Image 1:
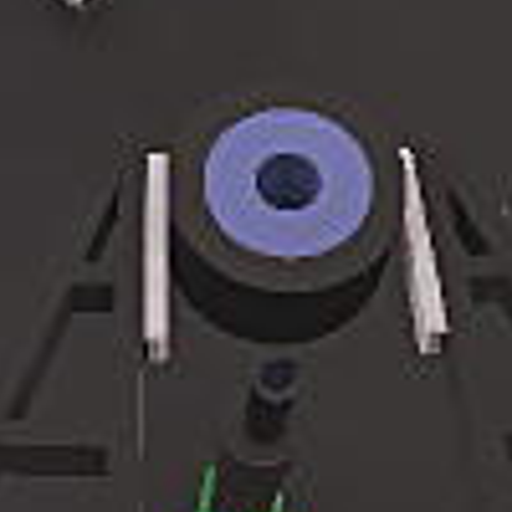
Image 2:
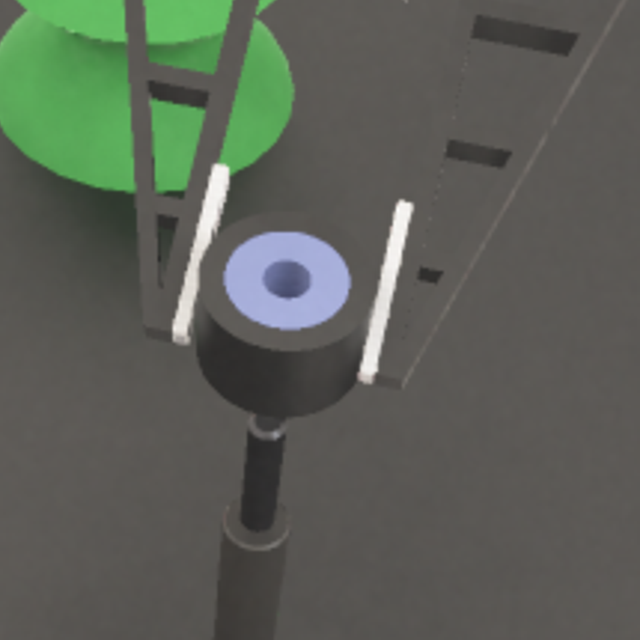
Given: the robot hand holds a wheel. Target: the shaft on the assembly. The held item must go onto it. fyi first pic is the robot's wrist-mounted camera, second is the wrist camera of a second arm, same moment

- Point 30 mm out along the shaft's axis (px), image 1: (296, 307)
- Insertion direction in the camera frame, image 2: [-0.06, 0.49, 0.87]
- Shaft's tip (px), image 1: (277, 376)
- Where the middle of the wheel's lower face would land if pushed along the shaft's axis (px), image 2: (267, 461)
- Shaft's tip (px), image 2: (268, 421)
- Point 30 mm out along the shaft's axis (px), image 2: (281, 301)
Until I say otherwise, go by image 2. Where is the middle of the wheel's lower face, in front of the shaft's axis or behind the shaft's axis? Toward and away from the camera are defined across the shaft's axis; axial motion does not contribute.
In front
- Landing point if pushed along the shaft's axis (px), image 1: (262, 318)
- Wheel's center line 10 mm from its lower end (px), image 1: (283, 209)
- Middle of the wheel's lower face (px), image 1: (276, 245)
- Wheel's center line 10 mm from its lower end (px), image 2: (284, 310)
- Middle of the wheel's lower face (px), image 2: (280, 352)
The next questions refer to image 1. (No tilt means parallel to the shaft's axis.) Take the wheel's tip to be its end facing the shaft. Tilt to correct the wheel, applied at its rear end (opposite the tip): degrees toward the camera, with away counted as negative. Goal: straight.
3°
